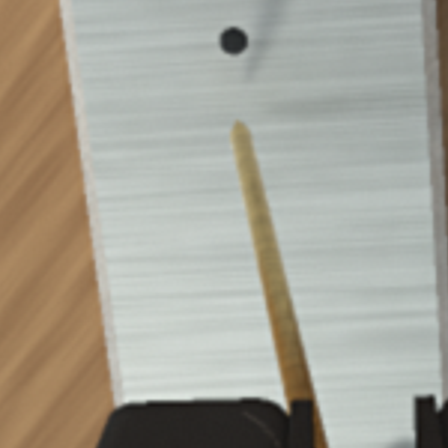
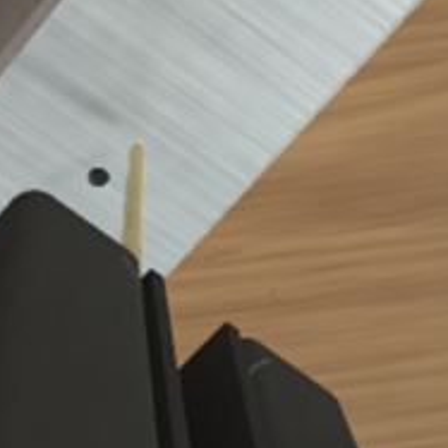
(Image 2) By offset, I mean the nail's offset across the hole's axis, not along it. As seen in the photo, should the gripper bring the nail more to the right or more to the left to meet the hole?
It should bring it more to the left.

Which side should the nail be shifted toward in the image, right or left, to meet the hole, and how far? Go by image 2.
Left, 5 mm

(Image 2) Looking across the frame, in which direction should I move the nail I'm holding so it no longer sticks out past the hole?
To the left.

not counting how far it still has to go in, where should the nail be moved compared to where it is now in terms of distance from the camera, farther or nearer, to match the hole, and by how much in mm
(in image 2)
farther, 5 mm

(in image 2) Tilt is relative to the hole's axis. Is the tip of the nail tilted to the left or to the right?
The tip is tilted to the right.

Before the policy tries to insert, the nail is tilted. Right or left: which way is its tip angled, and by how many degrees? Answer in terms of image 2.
Right, 5 degrees

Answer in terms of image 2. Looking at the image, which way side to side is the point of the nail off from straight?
Right

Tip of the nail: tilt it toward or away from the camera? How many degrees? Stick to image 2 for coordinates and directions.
Toward, 9°

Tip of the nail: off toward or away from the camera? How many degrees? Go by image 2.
Away, 9°
